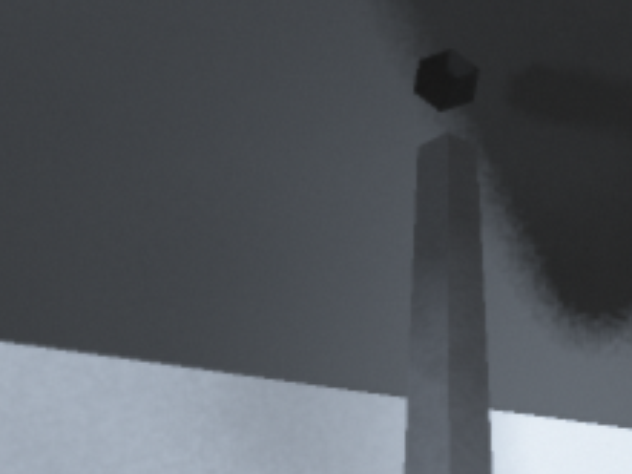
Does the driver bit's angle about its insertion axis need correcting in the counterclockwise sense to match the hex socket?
No.
